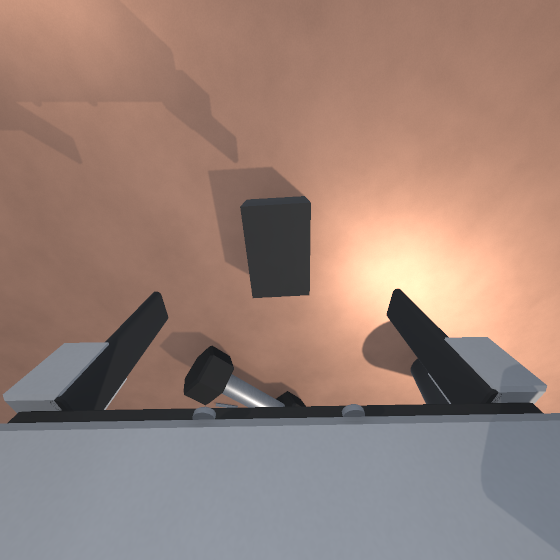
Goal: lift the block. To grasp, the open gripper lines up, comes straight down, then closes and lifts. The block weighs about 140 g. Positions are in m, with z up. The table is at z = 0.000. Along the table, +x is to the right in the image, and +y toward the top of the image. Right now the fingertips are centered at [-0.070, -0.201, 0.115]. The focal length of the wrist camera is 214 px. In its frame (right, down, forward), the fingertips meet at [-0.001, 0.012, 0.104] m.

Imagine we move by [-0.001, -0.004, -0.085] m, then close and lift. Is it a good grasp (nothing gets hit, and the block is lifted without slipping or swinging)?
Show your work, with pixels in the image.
Open fingertips: [212, 251] and [340, 249]
Their height above the table: 0.030 m
Way in: clear.
The fingers overlap it by 0.008 m from their tips.
Width at the pads: 0.051 m
Once gripped, the pads press on it head-on.
Weight: about 140 g
Center of mass: [278, 247], 0.002 m horizontally from the middle of where it's gripped
The pads can hold that.
Answer: Yes.

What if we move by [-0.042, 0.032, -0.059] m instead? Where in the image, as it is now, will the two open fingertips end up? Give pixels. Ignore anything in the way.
[130, 214] and [295, 212]

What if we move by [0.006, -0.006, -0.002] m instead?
[182, 313] and [396, 311]
